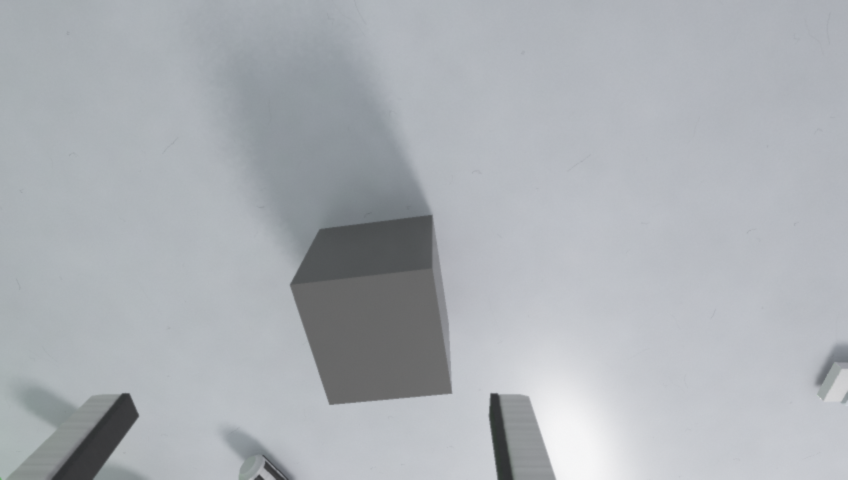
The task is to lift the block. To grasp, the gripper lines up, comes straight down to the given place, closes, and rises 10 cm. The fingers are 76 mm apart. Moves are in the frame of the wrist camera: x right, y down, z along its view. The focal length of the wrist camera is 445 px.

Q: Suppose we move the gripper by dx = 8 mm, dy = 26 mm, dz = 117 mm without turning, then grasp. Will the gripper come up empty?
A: Yes.

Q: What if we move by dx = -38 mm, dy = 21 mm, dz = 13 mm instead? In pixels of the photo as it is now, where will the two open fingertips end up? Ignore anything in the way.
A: (12, 468) and (321, 470)

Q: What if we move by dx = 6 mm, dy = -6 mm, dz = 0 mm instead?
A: (165, 376) and (519, 375)
